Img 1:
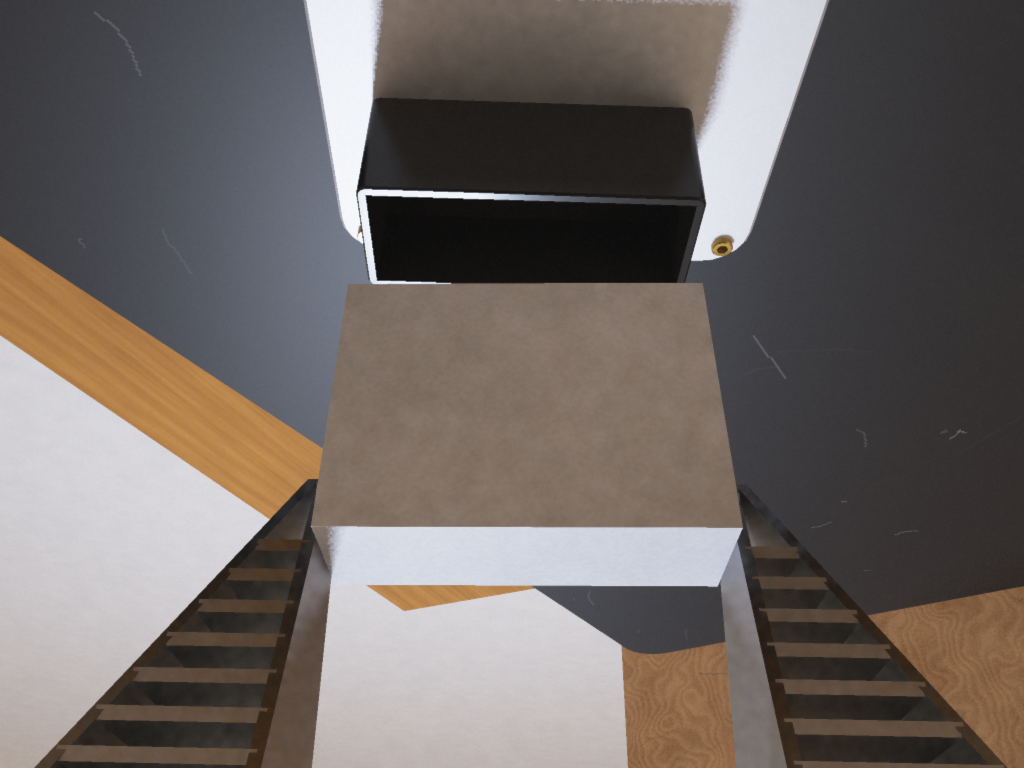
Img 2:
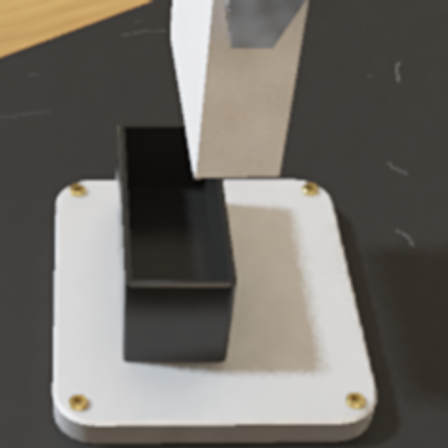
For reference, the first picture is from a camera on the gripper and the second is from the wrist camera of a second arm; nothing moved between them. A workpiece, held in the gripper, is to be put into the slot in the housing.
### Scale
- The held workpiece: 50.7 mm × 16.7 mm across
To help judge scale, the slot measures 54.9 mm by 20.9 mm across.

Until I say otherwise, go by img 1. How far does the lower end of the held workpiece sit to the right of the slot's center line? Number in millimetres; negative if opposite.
0
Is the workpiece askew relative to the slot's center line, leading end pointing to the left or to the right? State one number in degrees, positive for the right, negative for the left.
-0.9
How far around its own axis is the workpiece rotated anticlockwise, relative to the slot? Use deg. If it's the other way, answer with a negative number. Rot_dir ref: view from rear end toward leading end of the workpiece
2.1
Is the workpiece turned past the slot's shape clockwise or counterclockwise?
counterclockwise
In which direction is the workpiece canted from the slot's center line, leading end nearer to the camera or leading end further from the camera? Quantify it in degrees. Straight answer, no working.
further, 0.3°
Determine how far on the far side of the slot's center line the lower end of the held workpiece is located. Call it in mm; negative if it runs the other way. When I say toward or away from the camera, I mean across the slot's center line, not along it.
-9
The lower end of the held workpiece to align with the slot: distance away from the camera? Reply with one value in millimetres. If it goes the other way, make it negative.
9
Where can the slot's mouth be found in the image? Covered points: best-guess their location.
(528, 245)
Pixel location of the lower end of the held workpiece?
(524, 320)
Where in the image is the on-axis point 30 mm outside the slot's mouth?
(526, 384)
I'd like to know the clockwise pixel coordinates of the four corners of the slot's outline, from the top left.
(365, 195), (697, 205), (674, 290), (376, 280)
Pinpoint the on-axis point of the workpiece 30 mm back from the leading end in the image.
(525, 495)
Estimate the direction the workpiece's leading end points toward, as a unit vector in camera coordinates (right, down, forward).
[0.01, -0.80, 0.60]
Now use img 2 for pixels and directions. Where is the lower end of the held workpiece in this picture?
(221, 101)
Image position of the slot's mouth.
(173, 197)
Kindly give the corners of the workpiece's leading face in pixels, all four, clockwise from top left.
(171, 35), (244, 34), (278, 176), (194, 178)
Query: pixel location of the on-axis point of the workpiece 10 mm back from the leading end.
(226, 59)
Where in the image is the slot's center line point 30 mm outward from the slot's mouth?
(181, 80)
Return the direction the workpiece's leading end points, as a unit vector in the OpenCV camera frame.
[-0.02, 0.63, 0.78]
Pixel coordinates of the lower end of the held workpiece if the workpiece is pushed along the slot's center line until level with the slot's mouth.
(211, 195)
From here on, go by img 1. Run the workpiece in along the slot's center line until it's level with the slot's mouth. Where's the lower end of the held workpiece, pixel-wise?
(526, 207)
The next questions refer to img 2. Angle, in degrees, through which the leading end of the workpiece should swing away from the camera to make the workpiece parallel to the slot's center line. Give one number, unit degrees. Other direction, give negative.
-0.8
